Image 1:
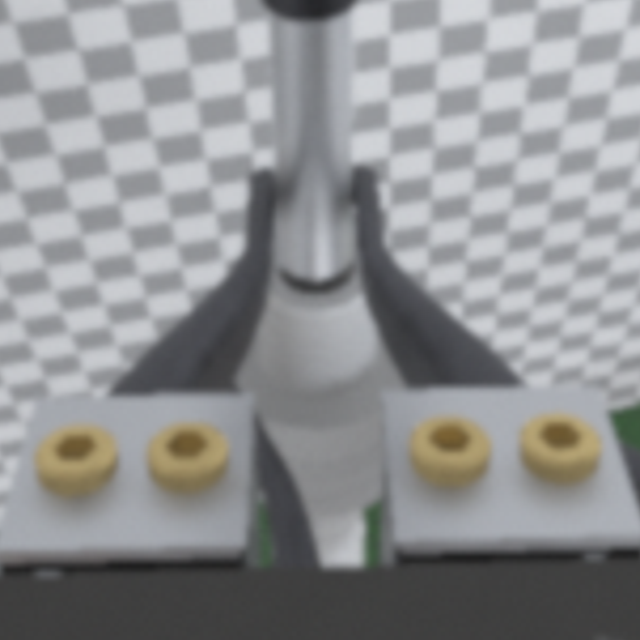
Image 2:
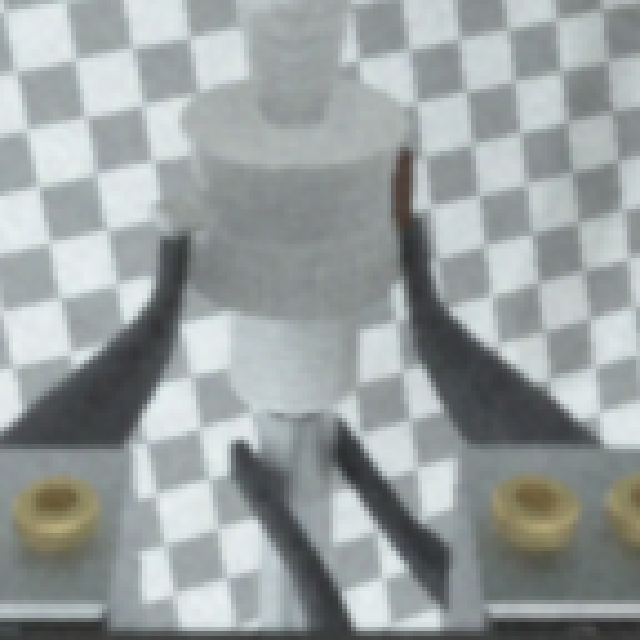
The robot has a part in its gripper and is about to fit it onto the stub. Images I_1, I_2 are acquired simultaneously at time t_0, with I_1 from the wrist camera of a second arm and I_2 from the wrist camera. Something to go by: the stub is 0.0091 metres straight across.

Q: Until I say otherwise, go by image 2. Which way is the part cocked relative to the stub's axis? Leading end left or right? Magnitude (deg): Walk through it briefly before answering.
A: Leading end at (294, 377)
30 mm back along its center line: (293, 140)
If it were straight, that would be at (293, 140)
The difference has a component of 0.8 px right
At about 9.44 px/mm, that's 0.8 / 9.44 = 0.1 mm
Its back end leans asin(0.1 / 30) = 0° that way
Answer: 0 deg
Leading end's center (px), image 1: (316, 266)
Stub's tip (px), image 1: (315, 252)
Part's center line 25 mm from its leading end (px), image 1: (318, 404)
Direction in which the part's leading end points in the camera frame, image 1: [-0.01, -0.82, -0.57]
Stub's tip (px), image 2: (296, 396)
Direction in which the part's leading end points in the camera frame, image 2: [0.00, 0.92, 0.40]
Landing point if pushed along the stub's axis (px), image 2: (294, 396)
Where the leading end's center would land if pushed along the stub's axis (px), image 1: (316, 251)
